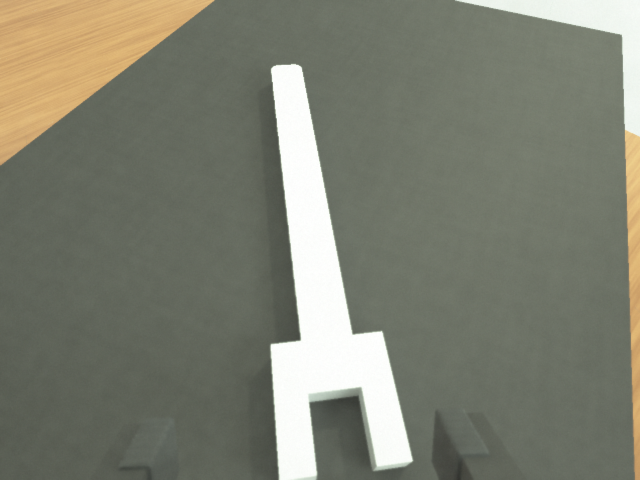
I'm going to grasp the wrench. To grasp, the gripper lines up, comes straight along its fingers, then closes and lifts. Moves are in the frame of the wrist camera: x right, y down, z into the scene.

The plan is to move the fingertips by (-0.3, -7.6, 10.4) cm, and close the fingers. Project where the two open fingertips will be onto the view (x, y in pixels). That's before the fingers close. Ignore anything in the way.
(239, 202) and (373, 200)

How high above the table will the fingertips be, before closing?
1.3 cm

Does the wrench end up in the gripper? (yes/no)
yes
